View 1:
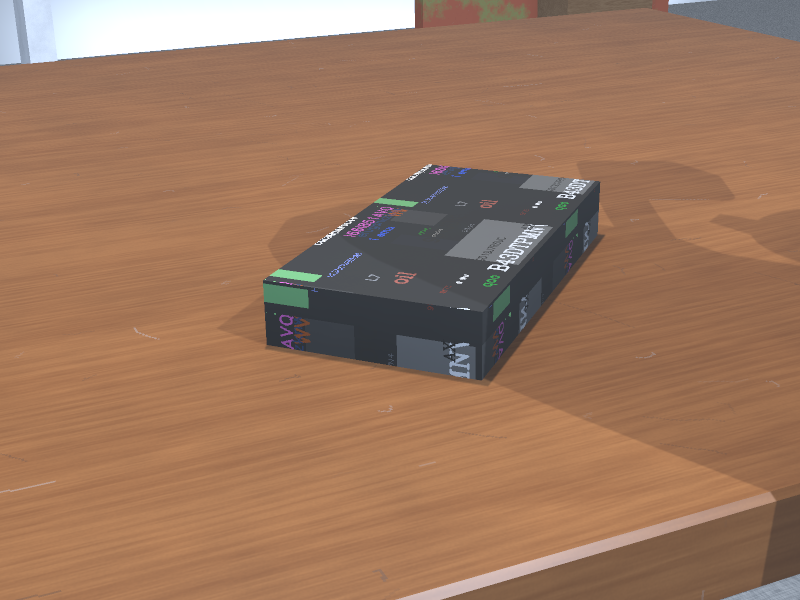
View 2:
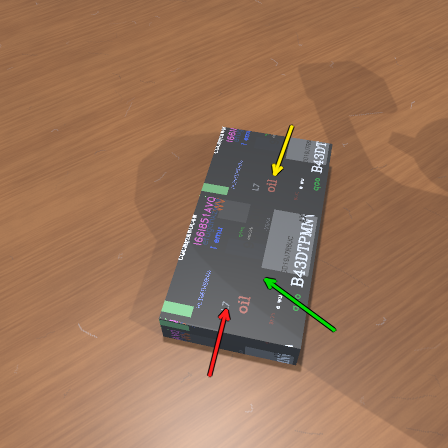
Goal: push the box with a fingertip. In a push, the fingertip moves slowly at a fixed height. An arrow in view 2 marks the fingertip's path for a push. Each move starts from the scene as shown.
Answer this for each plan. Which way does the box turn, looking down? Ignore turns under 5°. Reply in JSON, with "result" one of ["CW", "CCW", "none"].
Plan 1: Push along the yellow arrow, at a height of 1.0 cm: {"result": "none"}
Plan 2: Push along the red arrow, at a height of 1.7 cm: {"result": "none"}
